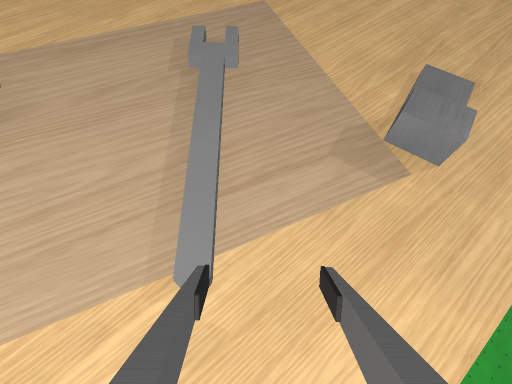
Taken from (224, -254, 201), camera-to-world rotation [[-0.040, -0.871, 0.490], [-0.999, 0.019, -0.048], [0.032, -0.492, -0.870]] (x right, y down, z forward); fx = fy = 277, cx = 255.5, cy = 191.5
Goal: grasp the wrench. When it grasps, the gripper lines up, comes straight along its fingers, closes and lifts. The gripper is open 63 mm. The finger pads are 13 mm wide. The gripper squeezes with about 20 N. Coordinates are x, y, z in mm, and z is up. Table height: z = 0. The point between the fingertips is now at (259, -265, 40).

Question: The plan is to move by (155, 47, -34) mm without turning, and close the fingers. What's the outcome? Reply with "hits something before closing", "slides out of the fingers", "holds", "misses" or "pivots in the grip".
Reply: holds
